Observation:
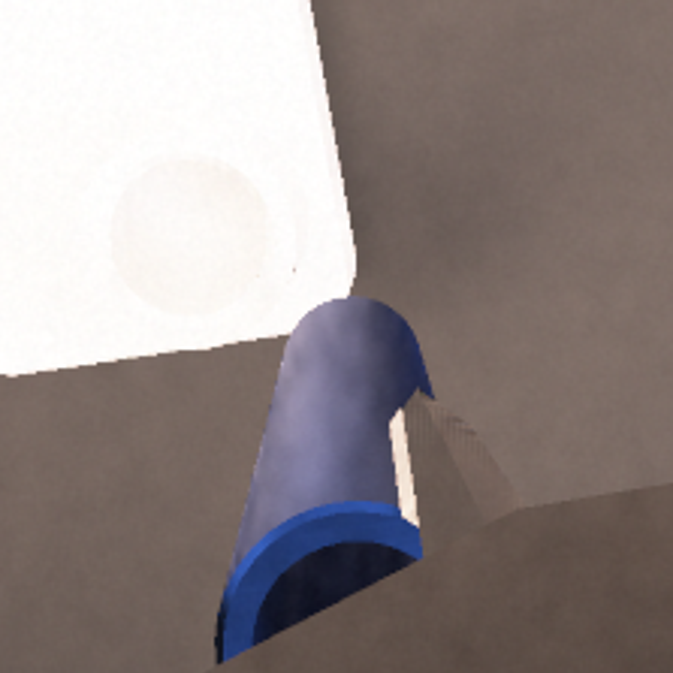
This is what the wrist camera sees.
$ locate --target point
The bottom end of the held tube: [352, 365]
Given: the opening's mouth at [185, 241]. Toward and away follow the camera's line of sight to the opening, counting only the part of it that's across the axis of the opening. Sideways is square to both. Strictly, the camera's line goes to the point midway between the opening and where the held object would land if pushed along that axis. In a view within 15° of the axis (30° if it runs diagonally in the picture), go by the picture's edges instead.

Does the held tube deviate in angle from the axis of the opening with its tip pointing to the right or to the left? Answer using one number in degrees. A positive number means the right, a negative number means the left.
-1
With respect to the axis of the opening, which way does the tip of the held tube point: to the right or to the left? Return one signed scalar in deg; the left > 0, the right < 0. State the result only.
1
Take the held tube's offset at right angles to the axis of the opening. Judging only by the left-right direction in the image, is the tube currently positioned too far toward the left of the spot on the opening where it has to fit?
No
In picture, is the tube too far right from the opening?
Yes
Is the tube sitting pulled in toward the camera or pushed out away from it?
Pushed out away from the camera, 2.9 mm.
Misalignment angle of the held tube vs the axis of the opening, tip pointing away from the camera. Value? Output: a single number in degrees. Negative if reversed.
9
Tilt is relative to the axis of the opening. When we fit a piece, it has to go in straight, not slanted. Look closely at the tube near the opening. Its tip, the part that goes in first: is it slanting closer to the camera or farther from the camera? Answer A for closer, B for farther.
B
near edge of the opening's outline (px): [221, 171]
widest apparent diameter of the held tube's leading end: 139 px
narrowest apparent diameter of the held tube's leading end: 138 px
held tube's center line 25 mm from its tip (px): [352, 393]
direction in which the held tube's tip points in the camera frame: [0.00, 0.00, 1.00]
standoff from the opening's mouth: 8.9 mm
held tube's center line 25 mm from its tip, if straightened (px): [339, 412]
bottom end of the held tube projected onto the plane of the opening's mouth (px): [356, 351]
